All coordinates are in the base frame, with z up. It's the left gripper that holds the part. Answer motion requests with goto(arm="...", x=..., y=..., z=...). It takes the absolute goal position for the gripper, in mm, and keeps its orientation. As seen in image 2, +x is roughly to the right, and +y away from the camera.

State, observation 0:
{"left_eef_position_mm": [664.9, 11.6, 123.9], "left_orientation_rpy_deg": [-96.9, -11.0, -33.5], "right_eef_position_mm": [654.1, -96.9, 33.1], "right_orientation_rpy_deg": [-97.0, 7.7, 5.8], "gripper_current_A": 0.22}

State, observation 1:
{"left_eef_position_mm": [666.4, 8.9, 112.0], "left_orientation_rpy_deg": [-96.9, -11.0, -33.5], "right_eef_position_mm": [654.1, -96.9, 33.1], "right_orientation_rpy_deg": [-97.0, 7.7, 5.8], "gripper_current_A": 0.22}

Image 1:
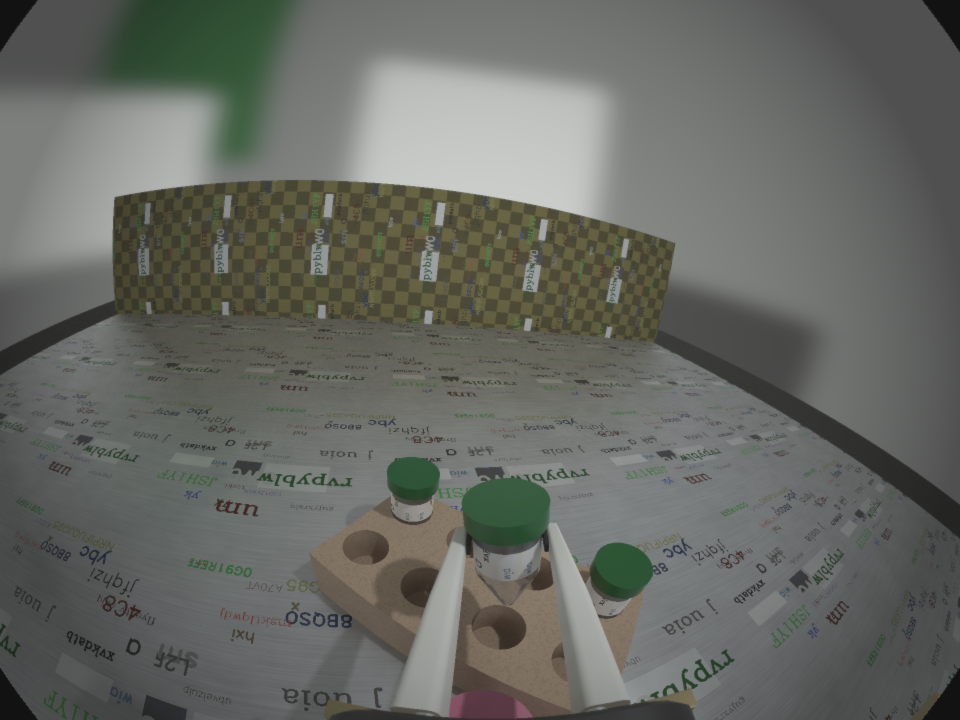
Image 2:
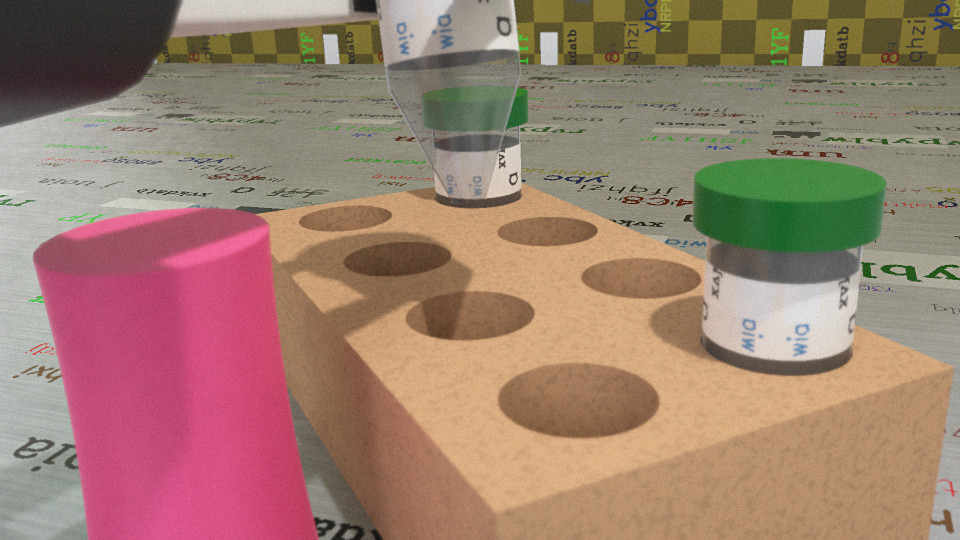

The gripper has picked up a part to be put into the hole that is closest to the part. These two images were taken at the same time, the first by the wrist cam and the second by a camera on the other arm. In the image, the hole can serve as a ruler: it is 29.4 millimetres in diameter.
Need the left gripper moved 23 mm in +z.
goto(arm="left", x=666.4, y=8.9, z=135.0)
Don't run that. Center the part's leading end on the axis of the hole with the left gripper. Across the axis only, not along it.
goto(arm="left", x=665.6, y=7.6, z=112.0)
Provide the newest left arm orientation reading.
[-96.9, -11.0, -33.5]
